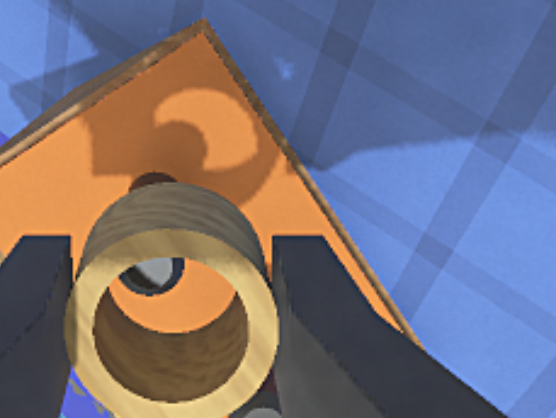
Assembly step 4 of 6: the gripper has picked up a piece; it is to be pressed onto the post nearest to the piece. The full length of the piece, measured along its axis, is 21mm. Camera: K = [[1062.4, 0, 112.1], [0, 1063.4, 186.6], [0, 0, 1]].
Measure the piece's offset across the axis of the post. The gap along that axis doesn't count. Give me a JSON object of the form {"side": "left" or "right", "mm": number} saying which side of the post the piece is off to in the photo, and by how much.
{"side": "right", "mm": 3.2}

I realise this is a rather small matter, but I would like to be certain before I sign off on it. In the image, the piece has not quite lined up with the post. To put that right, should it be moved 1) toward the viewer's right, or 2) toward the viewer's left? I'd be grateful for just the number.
2

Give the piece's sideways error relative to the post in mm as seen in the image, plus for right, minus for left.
+3.2 mm
